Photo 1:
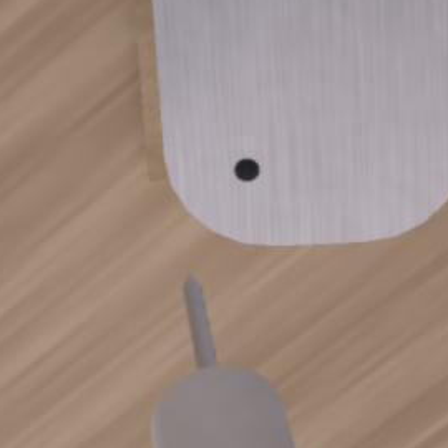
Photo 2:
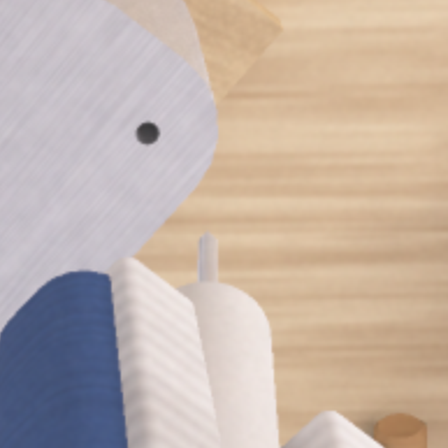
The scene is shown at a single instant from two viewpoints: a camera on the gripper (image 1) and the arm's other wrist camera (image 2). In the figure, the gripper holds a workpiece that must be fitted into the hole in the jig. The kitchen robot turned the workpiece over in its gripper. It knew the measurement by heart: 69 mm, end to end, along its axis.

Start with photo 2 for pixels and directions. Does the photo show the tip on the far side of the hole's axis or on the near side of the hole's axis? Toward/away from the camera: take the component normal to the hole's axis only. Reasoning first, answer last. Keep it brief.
Photo 2: tip at [207, 232], hole at [147, 133]
Photo 1: tip at [189, 274], hole at [247, 170]
Let g be the gap along the axis, d the offset away from photo 2's camera, and s the offset to the right in photo 2
s ≈ 4.3 mm
In photo 2 it looks 10.4 mm out along the axis: 0.4 g + 0.91 d - 0.03 s = 10.4
In photo 1 it looks 9.6 mm out along the axis: 0.43 g - 0.54 d + 0.72 s = 9.6
Solving: g = 19.1 mm, d = 3.2 mm
So: Far side

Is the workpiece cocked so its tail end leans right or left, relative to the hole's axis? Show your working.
Tip at [207, 232]
20 mm back along its center line: [206, 320]
If it were straight, that would be at [229, 338]
The difference has a component of 19.5 px left
At about 11.66 px/mm, that's 19.5 / 11.66 = 1.7 mm
Its tail end leans asin(1.7 / 20) = 5° that way, so its tip points right
So: Left

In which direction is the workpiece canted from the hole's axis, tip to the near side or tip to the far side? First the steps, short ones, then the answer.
If it were straight, the workpiece would be seen about 28° from end-on
It's seen about 22° from end-on
Its tail end leans 28 - 22 = 6° to the near side, so its tip points to the far side
So: Far side

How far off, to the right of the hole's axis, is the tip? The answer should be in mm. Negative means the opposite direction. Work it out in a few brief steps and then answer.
Tip at [207, 232], hole at [147, 133]
Gap along the axis ≈ 19.0 mm
Pushed straight in, it lands at [191, 152]
Its miss has a component of 39.9 px right
Scale that way ≈ 9.23 px/mm
Offset = 39.9 / 9.23 = 4.3 mm
So: +4.3
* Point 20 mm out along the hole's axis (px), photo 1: [245, 266]
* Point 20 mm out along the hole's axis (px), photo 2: [159, 216]
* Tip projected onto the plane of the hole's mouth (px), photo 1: [196, 183]

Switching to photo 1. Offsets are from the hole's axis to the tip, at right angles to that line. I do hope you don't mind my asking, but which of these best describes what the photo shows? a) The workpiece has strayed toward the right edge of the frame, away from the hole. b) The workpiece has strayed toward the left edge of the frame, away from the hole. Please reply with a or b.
b

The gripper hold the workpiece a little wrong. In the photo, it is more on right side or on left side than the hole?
Left side
